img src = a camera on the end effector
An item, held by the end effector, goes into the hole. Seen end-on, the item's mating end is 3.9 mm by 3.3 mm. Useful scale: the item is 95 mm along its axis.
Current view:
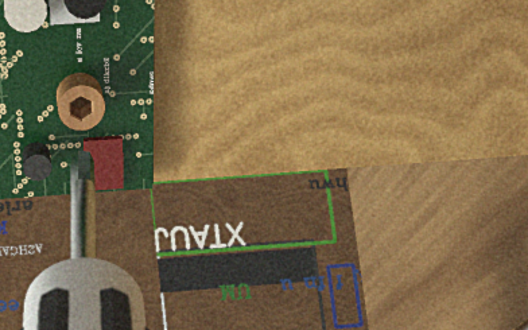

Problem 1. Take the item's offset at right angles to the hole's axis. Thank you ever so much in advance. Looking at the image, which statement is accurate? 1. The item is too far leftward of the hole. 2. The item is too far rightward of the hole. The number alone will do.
1
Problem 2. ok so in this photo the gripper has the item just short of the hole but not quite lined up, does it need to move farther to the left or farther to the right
farther to the right
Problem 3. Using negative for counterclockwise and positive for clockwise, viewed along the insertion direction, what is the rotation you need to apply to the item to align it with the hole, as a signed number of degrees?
+20.4°
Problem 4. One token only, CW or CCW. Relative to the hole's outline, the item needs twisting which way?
CW
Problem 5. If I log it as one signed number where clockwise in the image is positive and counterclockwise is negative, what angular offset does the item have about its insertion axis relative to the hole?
-20.4°
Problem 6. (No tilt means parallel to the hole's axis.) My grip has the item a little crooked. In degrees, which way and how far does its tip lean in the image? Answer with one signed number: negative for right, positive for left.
-4.2°
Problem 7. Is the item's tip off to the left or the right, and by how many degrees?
The right, 4.2°
